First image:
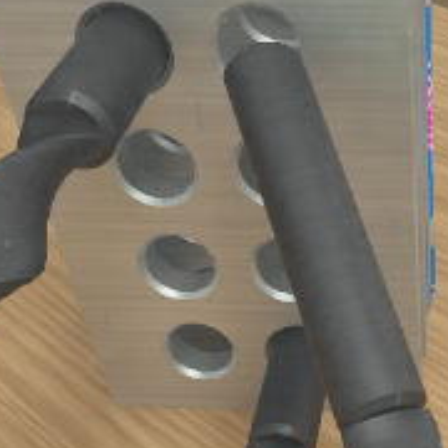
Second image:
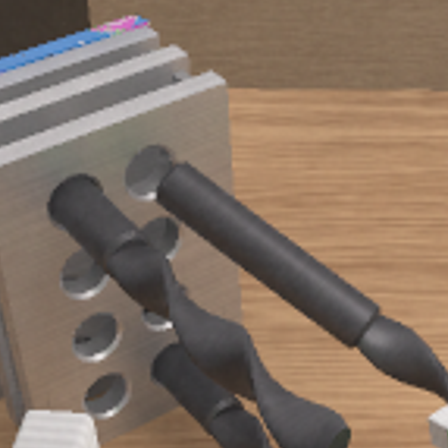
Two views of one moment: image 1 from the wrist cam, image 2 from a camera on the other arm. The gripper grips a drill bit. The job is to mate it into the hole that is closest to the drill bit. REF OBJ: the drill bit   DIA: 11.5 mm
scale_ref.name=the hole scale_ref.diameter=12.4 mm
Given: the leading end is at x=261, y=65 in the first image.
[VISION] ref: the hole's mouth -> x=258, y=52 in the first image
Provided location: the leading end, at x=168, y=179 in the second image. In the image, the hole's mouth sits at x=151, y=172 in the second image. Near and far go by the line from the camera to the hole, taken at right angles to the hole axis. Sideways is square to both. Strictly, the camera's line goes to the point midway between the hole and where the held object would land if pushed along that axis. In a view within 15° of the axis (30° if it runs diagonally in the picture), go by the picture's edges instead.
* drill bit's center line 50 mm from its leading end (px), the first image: x=369, y=376
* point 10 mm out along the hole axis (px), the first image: x=244, y=82
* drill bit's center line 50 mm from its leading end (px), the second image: x=345, y=313
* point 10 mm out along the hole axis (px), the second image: x=173, y=192
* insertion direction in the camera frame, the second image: [-0.63, -0.41, 0.66]
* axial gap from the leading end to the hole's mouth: 5.2 mm
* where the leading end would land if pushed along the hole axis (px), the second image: x=156, y=169
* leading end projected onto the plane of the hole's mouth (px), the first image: x=268, y=50

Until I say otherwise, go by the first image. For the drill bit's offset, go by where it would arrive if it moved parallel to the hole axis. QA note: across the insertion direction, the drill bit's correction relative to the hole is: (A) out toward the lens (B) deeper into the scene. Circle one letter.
B

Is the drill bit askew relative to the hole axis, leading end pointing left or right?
left

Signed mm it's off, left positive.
-1.2 mm

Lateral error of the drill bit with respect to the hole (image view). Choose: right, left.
Right

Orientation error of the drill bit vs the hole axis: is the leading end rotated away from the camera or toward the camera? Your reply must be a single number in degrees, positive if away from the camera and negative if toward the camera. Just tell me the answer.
-12.5
